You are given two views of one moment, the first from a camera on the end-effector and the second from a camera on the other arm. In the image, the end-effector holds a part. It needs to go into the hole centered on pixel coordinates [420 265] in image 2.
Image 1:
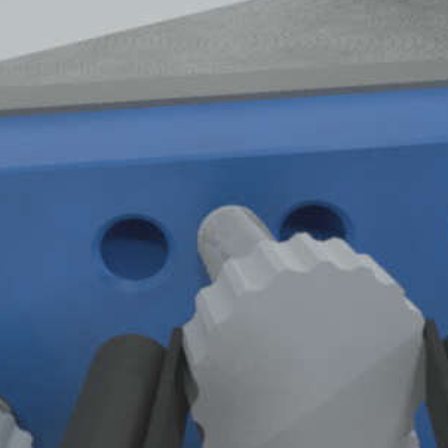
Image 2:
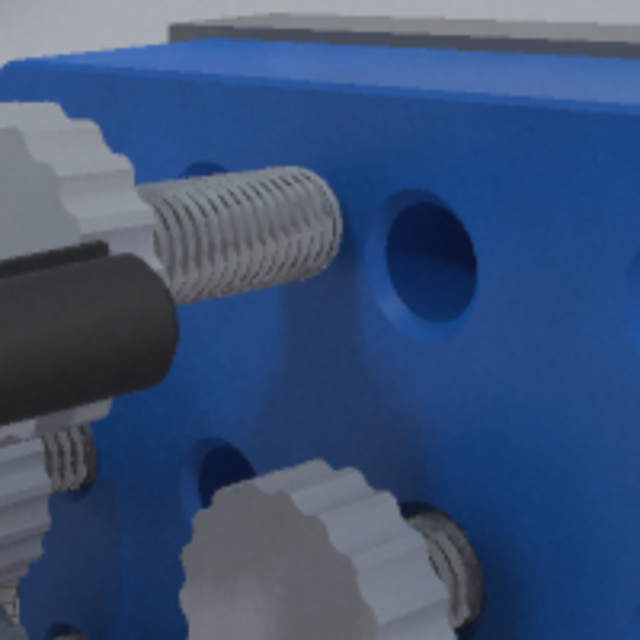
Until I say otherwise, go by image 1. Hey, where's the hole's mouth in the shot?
x=313, y=240
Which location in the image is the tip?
x=230, y=236
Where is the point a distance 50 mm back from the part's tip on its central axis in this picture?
x=291, y=340
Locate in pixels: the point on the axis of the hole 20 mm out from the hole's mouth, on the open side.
x=325, y=281
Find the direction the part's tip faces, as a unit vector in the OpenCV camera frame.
[-0.25, -0.15, 0.96]
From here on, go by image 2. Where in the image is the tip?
x=297, y=222
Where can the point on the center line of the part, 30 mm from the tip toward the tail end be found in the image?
x=156, y=245
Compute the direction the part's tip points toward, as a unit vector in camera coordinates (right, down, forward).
[0.63, -0.06, 0.77]
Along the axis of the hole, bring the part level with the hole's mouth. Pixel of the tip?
x=315, y=218
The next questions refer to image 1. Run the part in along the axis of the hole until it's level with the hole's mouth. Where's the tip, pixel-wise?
x=229, y=230
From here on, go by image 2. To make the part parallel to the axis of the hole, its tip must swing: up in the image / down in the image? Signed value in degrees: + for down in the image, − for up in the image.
-1
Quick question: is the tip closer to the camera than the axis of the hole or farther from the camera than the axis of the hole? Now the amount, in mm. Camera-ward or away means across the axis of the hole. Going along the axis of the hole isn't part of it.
farther, 17.9 mm
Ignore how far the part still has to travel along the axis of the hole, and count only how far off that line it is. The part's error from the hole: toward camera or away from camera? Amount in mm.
Away from camera, 17.9 mm.
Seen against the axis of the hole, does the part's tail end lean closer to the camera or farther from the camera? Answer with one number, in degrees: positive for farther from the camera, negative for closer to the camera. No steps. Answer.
-12
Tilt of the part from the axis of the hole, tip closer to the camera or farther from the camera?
farther
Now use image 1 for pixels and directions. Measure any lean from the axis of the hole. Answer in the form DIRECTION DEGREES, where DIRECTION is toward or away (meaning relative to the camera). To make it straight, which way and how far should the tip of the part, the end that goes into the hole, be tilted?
toward 3
